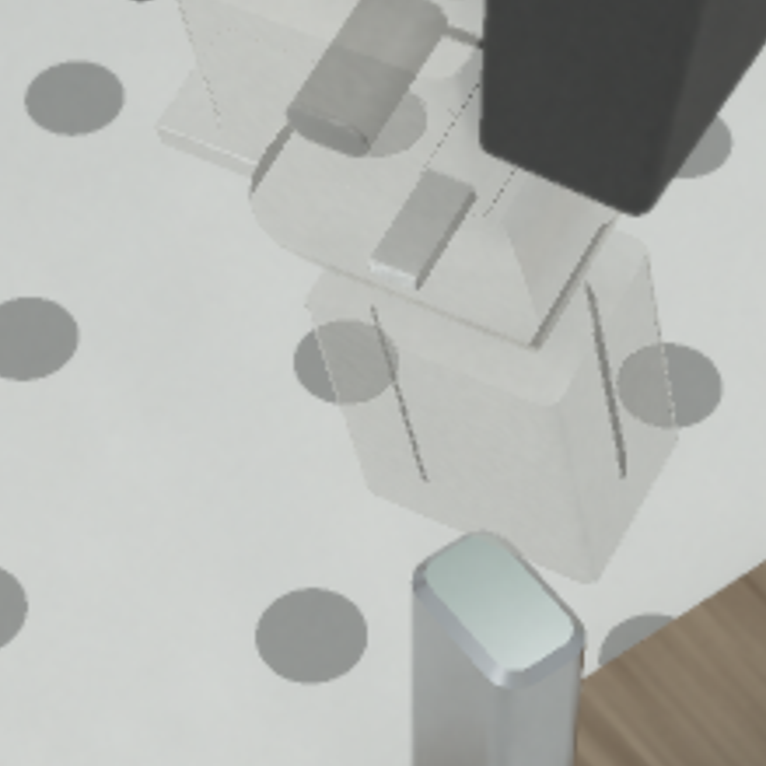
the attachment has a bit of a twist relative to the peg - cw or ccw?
ccw
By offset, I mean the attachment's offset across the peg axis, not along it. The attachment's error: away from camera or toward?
Toward the camera.
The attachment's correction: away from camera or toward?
Away from the camera.
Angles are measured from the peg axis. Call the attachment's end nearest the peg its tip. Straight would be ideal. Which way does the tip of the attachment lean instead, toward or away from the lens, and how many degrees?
Away from the lens, 6°
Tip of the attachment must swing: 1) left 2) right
1
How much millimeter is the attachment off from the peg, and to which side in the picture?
1.1 mm to the right
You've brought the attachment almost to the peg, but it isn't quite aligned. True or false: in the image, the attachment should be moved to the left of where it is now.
True
